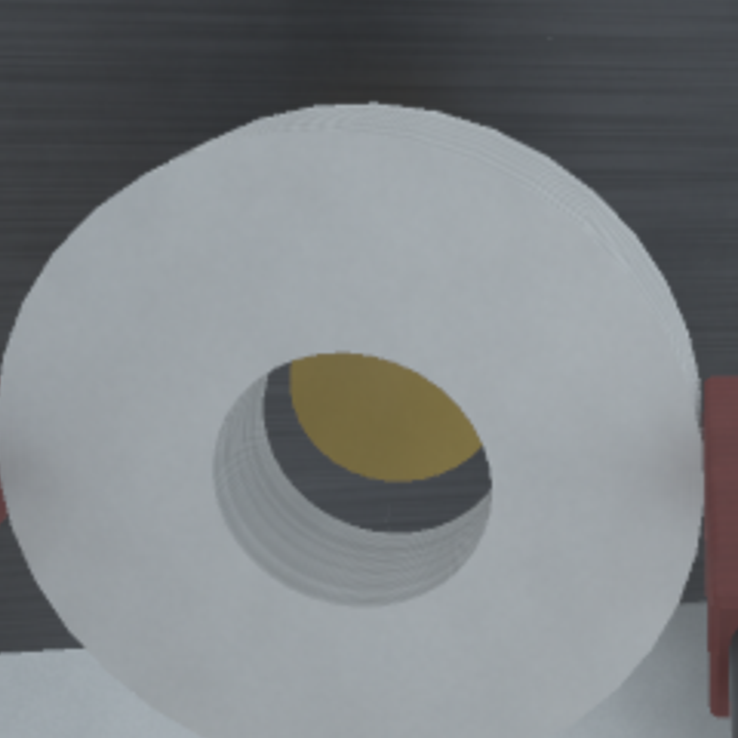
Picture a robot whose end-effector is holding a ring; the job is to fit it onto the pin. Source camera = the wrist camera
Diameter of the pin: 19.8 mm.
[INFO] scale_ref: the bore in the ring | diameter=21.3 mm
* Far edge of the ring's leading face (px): (407, 691)
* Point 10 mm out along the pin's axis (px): (404, 421)

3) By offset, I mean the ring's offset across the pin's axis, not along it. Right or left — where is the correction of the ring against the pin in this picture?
Right

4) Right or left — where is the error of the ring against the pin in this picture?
Left

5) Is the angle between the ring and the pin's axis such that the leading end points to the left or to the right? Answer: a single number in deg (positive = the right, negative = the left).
+12.6

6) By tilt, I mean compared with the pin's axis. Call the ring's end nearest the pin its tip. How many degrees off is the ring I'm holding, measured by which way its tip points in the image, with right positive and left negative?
12.6°
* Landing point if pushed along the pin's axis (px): (386, 385)
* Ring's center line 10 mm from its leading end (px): (362, 467)

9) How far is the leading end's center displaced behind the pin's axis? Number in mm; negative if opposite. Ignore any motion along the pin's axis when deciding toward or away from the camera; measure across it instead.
0
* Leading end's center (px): (388, 421)
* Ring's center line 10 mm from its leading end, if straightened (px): (390, 466)
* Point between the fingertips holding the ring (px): (369, 425)
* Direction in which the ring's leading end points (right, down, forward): [0.00, -0.35, 0.94]
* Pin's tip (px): (401, 382)
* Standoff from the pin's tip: 9 mm
